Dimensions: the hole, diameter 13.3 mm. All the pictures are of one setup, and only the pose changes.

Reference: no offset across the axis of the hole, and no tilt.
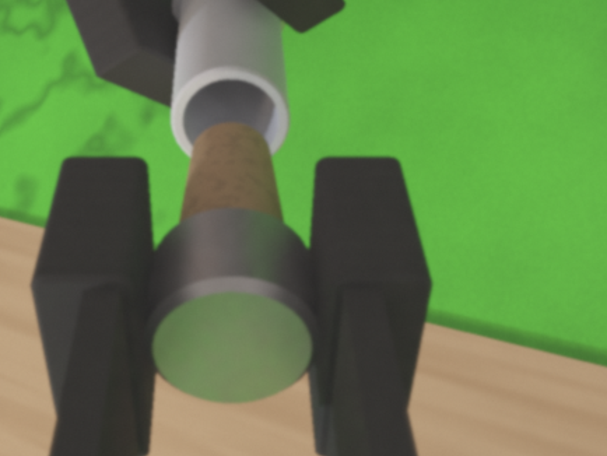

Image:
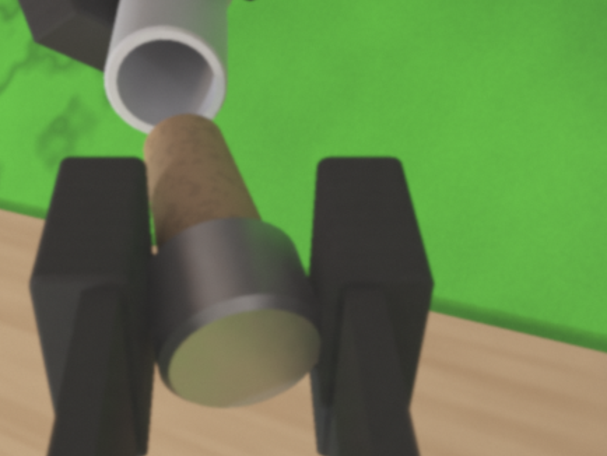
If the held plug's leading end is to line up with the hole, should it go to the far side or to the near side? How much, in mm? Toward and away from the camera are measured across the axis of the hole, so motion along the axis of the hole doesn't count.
near side, 3.1 mm
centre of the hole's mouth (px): [166, 85]
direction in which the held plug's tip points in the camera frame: [-0.23, -0.72, 0.66]
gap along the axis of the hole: 9.8 mm

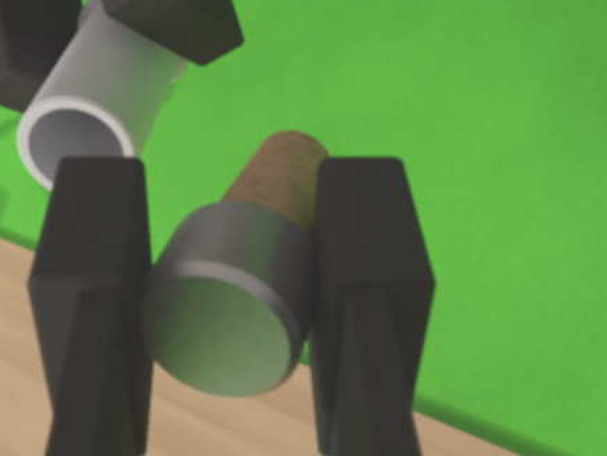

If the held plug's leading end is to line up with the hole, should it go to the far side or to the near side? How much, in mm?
far side, 10.1 mm
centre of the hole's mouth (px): [76, 152]
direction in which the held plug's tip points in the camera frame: [0.27, -0.59, 0.76]
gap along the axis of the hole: 0.9 mm

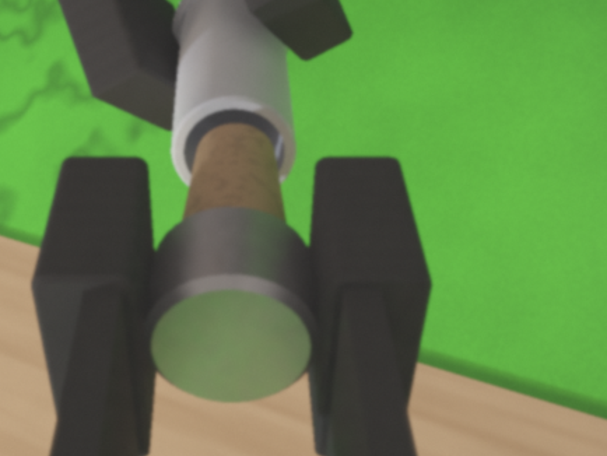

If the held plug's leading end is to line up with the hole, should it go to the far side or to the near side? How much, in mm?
near side, 0.1 mm
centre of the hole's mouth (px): [234, 153]
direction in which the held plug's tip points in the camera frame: [0.00, -0.64, 0.77]
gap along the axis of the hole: 1.1 mm

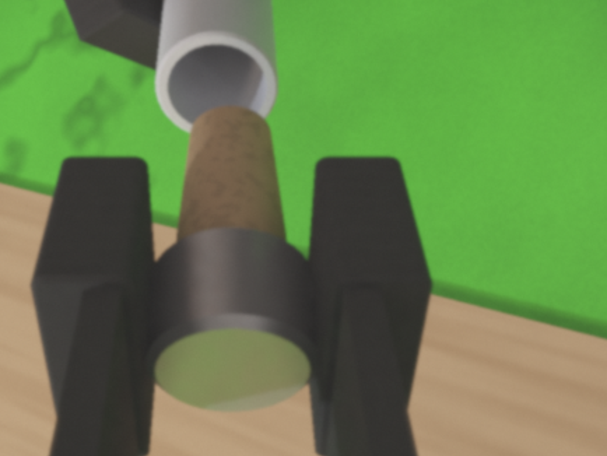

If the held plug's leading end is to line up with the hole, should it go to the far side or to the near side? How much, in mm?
near side, 1.3 mm
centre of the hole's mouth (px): [217, 89]
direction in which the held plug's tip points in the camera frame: [-0.02, -0.78, 0.62]
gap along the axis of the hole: 9.2 mm

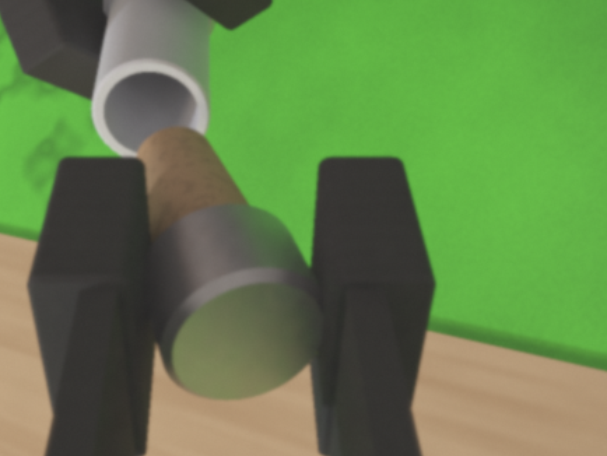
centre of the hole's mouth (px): [151, 114]
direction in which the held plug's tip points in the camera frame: [-0.28, -0.62, 0.74]
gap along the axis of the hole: 11.6 mm

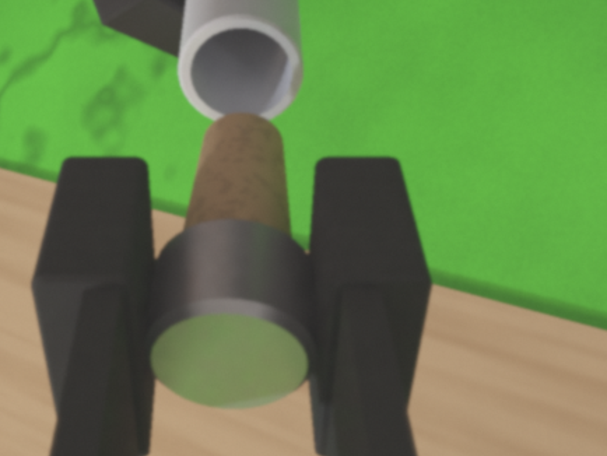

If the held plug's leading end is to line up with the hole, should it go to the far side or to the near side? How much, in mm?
near side, 5.5 mm
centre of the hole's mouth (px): [241, 74]
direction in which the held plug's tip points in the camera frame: [0.03, -0.73, 0.68]
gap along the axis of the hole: 8.1 mm

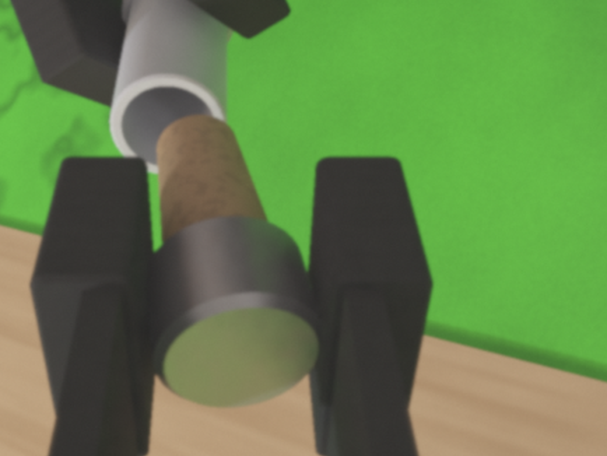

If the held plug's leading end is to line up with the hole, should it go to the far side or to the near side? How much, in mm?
far side, 4.1 mm
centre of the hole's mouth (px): [168, 128]
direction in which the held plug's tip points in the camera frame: [-0.17, -0.71, 0.68]
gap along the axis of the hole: 11.0 mm
